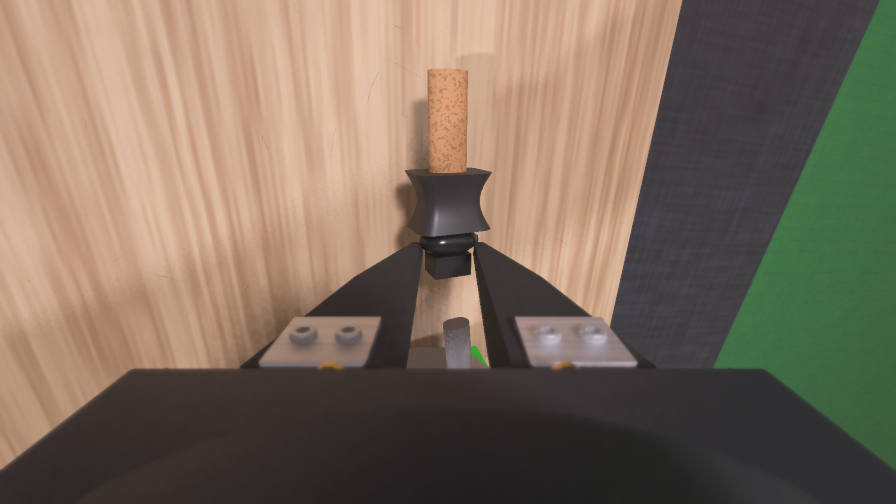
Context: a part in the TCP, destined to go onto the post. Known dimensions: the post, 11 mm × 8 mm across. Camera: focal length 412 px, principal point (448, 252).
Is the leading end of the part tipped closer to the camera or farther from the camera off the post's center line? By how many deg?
Closer, 8 degrees
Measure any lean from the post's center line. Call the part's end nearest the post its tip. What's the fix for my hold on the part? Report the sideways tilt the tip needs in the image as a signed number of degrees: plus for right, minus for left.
5°
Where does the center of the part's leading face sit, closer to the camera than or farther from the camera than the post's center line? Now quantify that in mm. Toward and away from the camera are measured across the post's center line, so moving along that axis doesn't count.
Farther, 7.8 mm
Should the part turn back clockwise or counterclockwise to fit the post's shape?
clockwise
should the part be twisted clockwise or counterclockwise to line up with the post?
clockwise
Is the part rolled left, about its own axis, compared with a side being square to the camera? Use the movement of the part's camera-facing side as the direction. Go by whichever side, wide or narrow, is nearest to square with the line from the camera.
No
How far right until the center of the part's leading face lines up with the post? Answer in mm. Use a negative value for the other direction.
1.6
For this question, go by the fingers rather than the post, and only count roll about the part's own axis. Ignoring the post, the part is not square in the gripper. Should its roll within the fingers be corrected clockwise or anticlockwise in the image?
Clockwise
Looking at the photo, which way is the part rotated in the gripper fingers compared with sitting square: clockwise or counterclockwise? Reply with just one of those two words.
counterclockwise
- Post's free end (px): (456, 323)
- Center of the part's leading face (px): (447, 272)
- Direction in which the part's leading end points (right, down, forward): [0.00, 0.95, 0.30]
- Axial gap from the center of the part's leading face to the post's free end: 19.5 mm
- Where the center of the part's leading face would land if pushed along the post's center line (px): (451, 312)
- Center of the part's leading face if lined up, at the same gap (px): (452, 281)
